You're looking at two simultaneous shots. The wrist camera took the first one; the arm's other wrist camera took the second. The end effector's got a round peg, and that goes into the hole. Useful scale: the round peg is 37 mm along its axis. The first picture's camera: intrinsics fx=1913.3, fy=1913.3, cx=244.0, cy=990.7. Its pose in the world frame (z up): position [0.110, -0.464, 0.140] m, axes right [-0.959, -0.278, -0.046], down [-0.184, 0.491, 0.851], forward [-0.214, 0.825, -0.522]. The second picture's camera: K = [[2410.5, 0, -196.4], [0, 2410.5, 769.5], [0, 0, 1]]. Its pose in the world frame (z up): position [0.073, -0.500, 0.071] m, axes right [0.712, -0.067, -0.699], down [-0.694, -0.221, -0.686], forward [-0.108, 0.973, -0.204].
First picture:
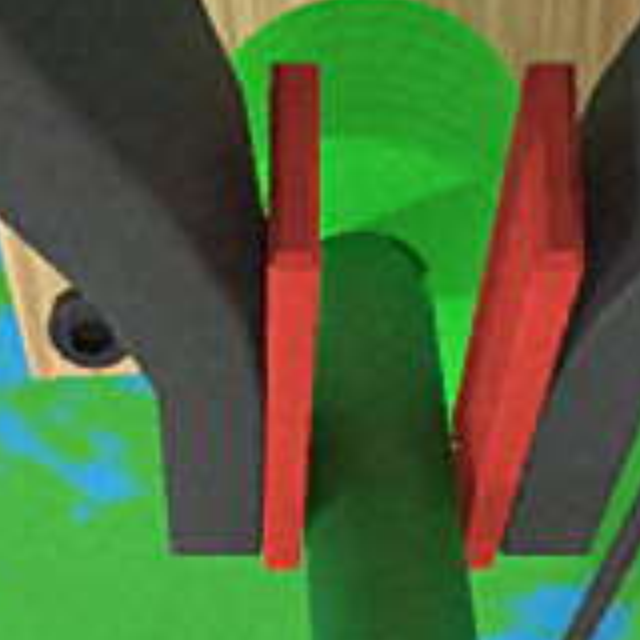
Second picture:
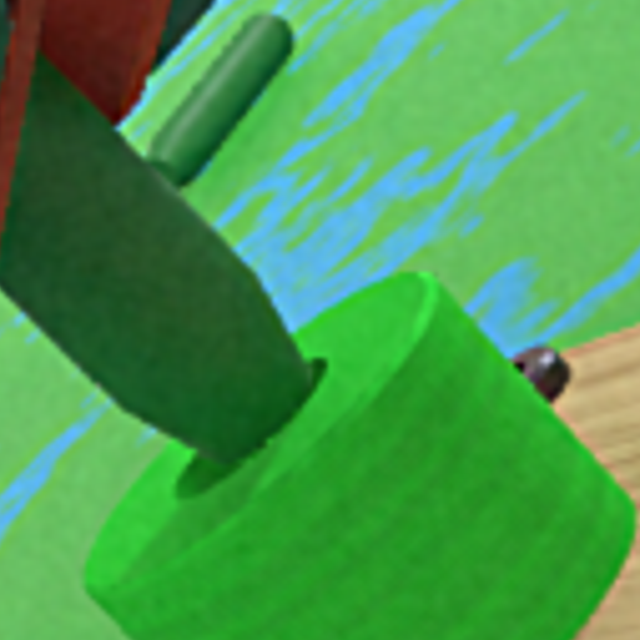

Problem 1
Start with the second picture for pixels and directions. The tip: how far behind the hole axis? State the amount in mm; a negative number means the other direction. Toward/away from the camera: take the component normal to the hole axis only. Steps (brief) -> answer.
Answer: The second picture: tip at (262, 416), hole at (248, 429)
The first picture: tip at (358, 274), hole at (359, 295)
Let g be the gap along the axis, d the offset away from the second picture's camera, and s the offset to the right in the second picture
s ≈ 0.8 mm
In the second picture it looks 0.0 mm out along the axis: 0.97 g + 0.23 d = 0.0
In the first picture it looks -1.2 mm out along the axis: 0.62 g + 0.71 d - 0.33 s = -1.2
Solving: g = 0.4 mm, d = -1.7 mm
Final answer: -1.7
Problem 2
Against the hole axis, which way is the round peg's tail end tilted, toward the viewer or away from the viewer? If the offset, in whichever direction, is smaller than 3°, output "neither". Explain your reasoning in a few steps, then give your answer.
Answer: Tip at (262, 416)
10 mm back along its center line: (107, 261)
If it were straight, that would be at (111, 252)
The difference has a component of 2.9 px toward the viewer
At about 3.3 px/mm, that's 2.9 / 3.3 = 0.9 mm
Its tail end leans asin(0.9 / 10) = 5° that way, so its tip points away from the viewer
Final answer: Toward
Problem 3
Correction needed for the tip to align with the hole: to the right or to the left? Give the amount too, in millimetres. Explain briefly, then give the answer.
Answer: Tip at (262, 416), hole at (248, 429)
Gap along the axis ≈ 0.4 mm
Pushed straight in, it lands at (268, 422)
Its miss has a component of 19.0 px to the right
Scale that way ≈ 22.95 px/mm
Offset = 19.0 / 22.95 = 0.8 mm
Final answer: Left, 0.8 mm
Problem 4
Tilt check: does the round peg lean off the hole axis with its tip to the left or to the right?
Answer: Right
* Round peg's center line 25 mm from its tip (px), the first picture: (386, 567)
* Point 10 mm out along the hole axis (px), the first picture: (356, 412)
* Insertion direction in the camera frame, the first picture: [0.05, -0.85, 0.52]
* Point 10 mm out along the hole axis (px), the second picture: (99, 268)
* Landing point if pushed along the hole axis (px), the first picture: (358, 270)
